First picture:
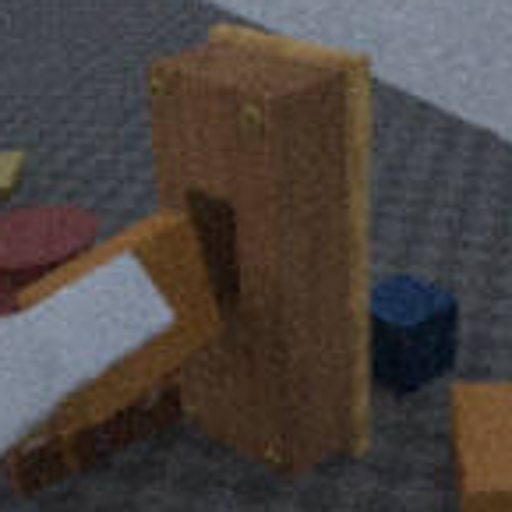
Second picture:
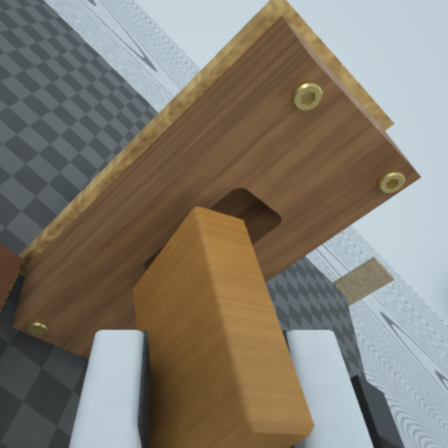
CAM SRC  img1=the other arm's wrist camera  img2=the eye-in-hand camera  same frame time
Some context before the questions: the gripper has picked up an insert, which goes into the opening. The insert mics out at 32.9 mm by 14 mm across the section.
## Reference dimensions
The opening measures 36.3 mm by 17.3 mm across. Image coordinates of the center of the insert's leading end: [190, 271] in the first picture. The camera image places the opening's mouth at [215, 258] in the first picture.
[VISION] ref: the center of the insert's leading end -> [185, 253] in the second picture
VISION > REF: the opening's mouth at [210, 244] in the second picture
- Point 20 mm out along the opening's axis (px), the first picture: [155, 290]
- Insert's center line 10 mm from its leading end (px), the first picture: [164, 288]
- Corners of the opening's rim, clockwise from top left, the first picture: [186, 185], [234, 203], [243, 330], [198, 308]
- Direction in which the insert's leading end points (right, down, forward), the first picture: [0.54, -0.48, 0.69]
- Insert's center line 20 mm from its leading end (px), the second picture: [199, 324]
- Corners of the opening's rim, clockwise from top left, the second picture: [138, 266], [239, 183], [286, 219], [186, 293]
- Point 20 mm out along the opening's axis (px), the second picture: [219, 307]
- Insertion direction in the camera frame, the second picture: [-0.06, -0.63, 0.77]
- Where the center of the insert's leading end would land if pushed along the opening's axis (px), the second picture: [184, 242]
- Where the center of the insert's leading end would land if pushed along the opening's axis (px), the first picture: [201, 265]
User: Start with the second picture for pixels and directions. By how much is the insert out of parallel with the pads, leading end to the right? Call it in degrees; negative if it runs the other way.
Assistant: -9
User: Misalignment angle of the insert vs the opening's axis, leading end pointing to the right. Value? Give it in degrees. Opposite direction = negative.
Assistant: -5
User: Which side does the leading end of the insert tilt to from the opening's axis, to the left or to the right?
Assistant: Left
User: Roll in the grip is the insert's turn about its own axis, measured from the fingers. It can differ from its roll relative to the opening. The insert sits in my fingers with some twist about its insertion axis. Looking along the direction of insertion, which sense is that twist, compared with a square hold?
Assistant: Clockwise
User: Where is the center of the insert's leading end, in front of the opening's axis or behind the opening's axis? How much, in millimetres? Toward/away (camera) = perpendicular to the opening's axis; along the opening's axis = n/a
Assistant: 2 mm in front
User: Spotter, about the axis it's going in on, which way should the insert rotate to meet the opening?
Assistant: Clockwise
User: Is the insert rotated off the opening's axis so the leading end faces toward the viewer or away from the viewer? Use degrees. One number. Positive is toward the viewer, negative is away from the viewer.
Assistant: 5
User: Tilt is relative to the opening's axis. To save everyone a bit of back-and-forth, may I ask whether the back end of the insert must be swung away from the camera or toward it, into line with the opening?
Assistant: Toward
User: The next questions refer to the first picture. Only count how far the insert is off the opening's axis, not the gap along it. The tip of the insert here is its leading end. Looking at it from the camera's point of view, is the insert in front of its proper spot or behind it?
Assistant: behind
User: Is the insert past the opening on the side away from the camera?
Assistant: Yes
